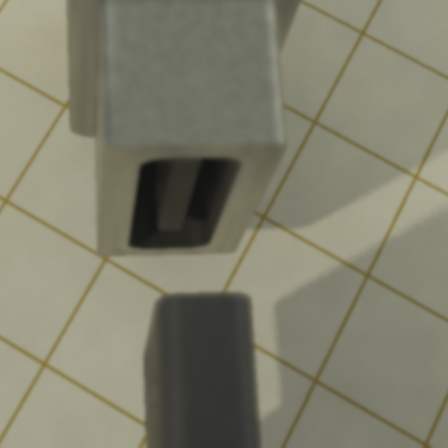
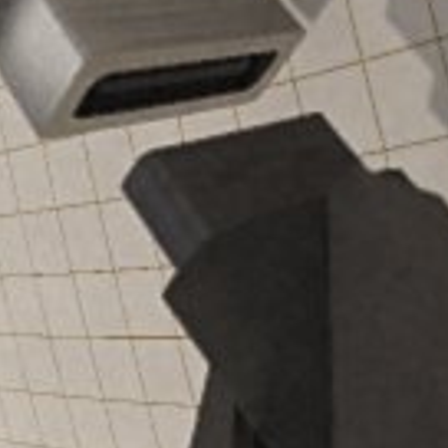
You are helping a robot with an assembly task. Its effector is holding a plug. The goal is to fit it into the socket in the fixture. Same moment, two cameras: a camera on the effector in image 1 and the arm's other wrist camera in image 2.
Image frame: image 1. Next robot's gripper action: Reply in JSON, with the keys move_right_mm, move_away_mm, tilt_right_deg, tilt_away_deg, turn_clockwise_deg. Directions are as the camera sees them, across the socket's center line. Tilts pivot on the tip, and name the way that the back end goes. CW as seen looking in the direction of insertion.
{"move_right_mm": -0.5, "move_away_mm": 0.8, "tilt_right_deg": 0, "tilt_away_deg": 0, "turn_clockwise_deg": 1}
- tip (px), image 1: [191, 327]
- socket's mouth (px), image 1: [178, 208]
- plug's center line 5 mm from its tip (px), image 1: [194, 407]
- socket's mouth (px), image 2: [183, 83]
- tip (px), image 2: [227, 147]
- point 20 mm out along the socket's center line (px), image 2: [310, 251]
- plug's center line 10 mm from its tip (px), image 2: [293, 234]
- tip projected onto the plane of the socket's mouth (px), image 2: [178, 81]
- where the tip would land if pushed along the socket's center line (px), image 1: [185, 204]
